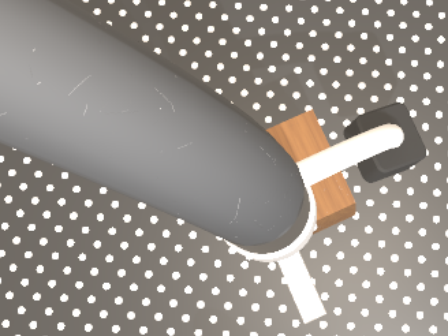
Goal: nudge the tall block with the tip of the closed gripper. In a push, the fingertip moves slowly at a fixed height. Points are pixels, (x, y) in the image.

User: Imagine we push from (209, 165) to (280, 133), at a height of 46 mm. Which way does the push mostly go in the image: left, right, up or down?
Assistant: right

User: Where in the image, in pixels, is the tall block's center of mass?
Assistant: (311, 174)

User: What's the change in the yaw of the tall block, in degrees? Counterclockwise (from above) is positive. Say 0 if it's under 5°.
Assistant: -18
